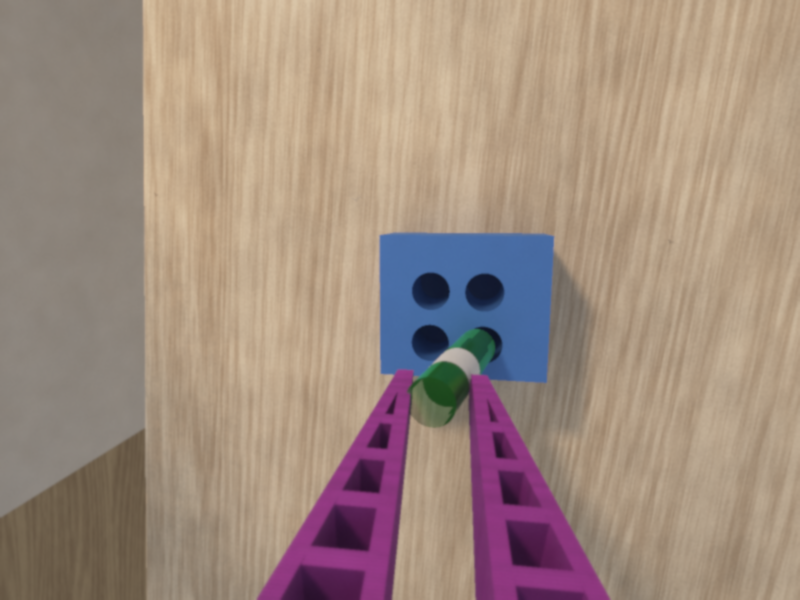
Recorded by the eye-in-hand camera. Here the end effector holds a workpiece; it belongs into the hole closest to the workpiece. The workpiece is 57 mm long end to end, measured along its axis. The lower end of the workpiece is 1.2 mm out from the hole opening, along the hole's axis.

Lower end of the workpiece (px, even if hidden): [477, 346]
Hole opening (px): [483, 345]
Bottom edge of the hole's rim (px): [482, 363]
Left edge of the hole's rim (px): [463, 344]
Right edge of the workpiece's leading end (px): [493, 347]
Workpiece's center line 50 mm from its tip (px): [438, 392]
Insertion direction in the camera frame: [0.16, -0.16, 0.97]
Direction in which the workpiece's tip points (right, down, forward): [0.34, -0.15, 0.93]
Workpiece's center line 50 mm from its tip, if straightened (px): [475, 396]
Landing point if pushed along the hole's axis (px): [477, 345]
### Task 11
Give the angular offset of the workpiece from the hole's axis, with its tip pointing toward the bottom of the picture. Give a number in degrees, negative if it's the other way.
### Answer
0
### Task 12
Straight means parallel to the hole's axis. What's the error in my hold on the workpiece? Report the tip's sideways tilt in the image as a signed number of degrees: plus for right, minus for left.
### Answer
11°
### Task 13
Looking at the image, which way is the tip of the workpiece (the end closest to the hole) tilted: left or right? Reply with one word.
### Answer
right
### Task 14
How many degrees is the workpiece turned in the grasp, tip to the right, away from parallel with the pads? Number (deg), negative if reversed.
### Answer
15
